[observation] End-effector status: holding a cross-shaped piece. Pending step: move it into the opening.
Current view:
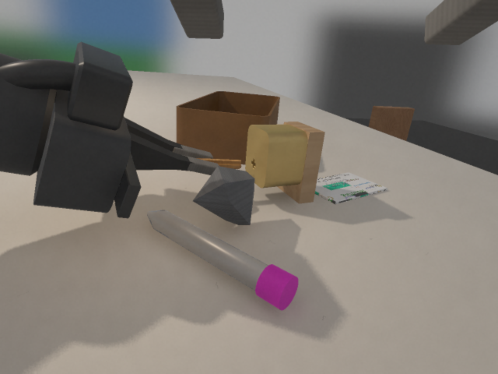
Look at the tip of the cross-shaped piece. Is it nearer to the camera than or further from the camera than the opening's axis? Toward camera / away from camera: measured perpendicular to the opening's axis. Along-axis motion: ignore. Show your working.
Tip at (240, 164), opening at (253, 163)
Gap along the axis ≈ 9.1 mm
Pushed straight in, it lands at (250, 163)
Its miss has a component of 2.9 px further from the camera
Scale that way ≈ 0.53 px/mm
Offset = 2.9 / 0.53 = 5.5 mm
Answer: further
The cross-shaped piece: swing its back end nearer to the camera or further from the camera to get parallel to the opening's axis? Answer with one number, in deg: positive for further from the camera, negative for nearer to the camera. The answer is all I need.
-3
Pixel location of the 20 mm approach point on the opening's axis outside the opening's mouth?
(229, 165)
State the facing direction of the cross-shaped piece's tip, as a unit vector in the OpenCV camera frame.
[0.94, 0.02, 0.35]
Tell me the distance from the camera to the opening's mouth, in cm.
25.1 cm
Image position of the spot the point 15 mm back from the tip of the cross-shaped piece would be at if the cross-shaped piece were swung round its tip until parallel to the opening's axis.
(222, 165)
